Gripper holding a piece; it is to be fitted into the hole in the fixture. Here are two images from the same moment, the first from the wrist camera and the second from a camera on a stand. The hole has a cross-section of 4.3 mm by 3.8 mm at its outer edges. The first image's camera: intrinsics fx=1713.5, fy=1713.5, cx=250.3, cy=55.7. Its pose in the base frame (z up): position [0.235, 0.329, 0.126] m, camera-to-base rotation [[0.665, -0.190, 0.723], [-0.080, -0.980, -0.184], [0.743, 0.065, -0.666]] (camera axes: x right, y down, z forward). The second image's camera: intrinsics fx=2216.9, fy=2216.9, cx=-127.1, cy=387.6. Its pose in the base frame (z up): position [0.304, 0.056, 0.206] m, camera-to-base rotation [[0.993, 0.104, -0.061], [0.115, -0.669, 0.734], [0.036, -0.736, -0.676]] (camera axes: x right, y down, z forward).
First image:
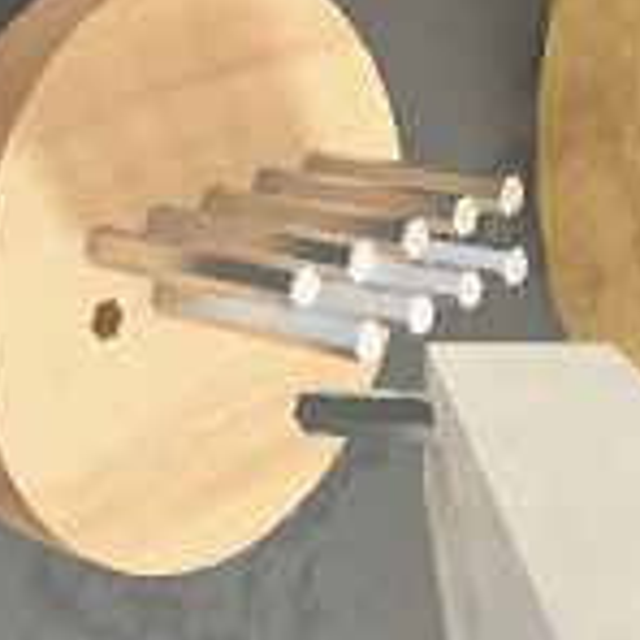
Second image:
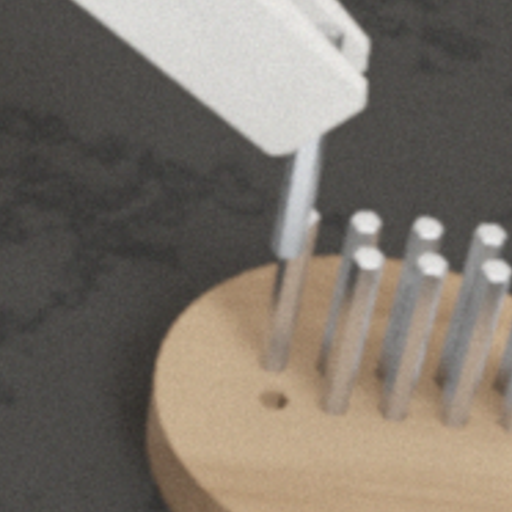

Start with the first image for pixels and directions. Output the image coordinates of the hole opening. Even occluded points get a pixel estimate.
(107,320)
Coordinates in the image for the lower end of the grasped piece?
(307,410)
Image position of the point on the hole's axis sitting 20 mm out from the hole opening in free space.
(265,358)
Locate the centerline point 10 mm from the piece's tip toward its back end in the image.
(401,415)
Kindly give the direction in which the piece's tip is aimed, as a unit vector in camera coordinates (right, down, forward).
[-0.72, 0.10, 0.68]
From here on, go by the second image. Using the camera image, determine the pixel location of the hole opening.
(273,399)
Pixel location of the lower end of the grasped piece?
(287,252)
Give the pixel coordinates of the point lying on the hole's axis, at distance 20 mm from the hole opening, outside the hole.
(298,282)
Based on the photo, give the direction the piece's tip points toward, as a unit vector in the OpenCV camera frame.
[-0.06, 0.84, 0.55]
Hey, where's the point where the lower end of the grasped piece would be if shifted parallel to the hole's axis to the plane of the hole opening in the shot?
(254,409)
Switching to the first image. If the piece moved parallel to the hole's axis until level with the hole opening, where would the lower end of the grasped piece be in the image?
(90,352)
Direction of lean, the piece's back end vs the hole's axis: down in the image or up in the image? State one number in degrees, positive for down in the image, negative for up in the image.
-9
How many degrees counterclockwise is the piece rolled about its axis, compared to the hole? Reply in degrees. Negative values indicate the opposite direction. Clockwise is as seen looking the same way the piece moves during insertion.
-4
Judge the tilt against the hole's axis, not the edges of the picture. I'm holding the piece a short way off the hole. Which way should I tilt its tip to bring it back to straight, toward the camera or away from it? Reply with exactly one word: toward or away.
toward
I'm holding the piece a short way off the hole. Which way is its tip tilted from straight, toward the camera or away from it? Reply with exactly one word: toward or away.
away
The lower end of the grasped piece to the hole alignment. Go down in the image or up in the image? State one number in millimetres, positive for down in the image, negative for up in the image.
-3
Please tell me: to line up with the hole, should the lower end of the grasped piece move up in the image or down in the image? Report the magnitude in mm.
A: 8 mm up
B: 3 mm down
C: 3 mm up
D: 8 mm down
C
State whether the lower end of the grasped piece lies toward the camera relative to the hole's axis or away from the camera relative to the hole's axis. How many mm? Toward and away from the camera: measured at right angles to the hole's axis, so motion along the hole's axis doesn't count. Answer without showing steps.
1 mm toward
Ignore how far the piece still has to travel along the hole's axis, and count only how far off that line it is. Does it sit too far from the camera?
No.
